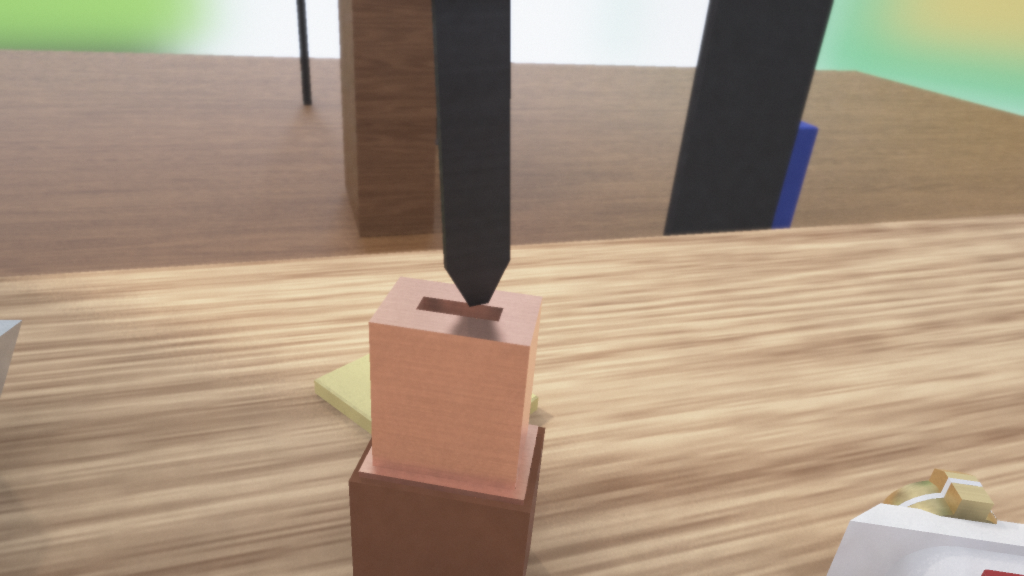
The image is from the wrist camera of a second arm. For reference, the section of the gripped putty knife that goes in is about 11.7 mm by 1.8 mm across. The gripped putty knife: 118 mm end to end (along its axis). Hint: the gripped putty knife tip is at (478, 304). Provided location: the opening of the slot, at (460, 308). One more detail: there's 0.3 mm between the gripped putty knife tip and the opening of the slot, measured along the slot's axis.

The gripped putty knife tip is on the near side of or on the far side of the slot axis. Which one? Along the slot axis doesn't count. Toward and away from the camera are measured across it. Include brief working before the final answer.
Tip at (478, 304), slot at (460, 308)
Gap along the axis ≈ 0.3 mm
Pushed straight in, it lands at (478, 305)
Its miss has a component of 4.2 px to the far side
Scale that way ≈ 2.77 px/mm
Offset = 4.2 / 2.77 = 1.5 mm
Answer: far side
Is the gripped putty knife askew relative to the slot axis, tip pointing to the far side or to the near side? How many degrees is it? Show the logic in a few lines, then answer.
If it were straight, the gripped putty knife would be seen about 61° from end-on
It's seen about 61° from end-on
Its back end leans 61 - 61 = 0°
Answer: 0°
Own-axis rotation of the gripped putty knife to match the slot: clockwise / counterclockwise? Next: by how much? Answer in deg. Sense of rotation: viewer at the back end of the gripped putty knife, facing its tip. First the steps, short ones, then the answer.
Across its tip, its midline runs from (468, 305) to (487, 302)
Matched to the slot, that would run from (468, 303) to (488, 304)
So it's rolled about 32° counterclockwise
Answer: clockwise, 32°
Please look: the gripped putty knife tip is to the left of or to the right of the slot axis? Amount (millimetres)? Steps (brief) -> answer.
Tip at (478, 304), slot at (460, 308)
Gap along the axis ≈ 0.3 mm
Pushed straight in, it lands at (478, 305)
Its miss has a component of 17.9 px right
Scale that way ≈ 5.61 px/mm
Offset = 17.9 / 5.61 = 3.2 mm
Answer: right, 3.2 mm
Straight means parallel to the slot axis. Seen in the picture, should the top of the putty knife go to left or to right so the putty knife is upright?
right
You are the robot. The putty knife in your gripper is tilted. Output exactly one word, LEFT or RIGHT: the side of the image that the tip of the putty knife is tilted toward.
RIGHT
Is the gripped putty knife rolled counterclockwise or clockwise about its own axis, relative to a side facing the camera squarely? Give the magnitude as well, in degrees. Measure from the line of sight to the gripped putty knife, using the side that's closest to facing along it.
counterclockwise, 20°
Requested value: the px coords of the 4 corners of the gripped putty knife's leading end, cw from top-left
(468, 304), (486, 301), (488, 303), (469, 307)
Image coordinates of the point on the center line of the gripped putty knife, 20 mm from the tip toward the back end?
(476, 198)
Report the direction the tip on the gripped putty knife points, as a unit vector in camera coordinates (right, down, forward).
[0.00, 0.89, 0.46]
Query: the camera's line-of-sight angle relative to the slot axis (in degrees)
60°
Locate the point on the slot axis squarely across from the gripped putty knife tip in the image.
(460, 307)
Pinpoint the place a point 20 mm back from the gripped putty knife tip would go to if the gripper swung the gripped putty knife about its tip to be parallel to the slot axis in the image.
(484, 198)
